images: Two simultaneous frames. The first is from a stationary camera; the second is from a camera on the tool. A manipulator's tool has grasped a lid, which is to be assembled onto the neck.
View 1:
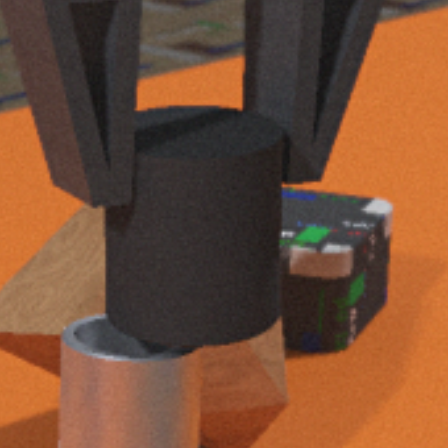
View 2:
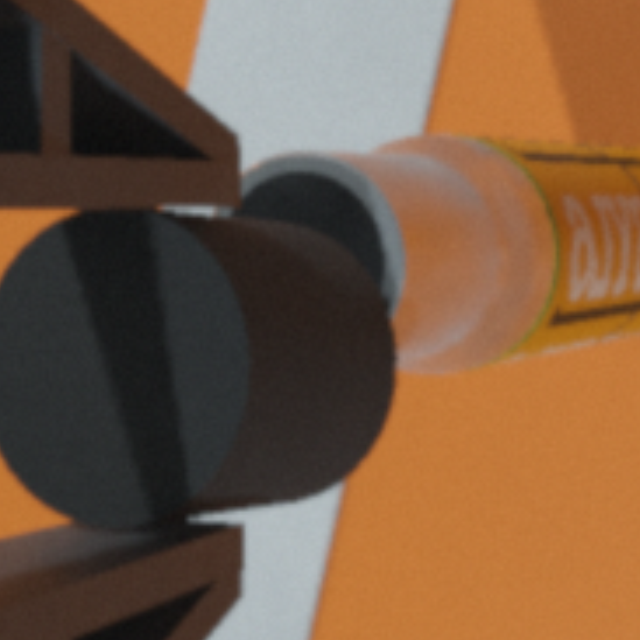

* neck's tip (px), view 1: (132, 334)
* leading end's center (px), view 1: (192, 314)
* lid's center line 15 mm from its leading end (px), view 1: (193, 180)
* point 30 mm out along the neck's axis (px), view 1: (141, 57)
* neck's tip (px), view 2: (299, 262)
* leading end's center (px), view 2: (271, 362)
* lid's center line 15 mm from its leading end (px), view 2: (156, 364)
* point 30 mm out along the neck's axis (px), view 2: (67, 277)
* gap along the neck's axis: 1.8 mm
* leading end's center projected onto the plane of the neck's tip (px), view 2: (283, 360)
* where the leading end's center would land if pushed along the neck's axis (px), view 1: (192, 330)

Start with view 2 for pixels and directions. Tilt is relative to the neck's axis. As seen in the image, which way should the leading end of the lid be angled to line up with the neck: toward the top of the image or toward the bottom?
top

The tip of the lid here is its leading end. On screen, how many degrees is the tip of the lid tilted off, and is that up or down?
4°, down

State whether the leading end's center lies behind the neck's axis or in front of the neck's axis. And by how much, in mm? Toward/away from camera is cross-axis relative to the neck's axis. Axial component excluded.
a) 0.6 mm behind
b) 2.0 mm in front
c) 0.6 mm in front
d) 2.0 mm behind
d

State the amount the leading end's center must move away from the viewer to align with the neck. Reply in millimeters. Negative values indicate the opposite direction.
-2.0

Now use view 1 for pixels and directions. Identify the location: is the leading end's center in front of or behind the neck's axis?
behind

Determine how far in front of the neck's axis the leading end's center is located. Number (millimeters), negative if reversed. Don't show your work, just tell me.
-2.1
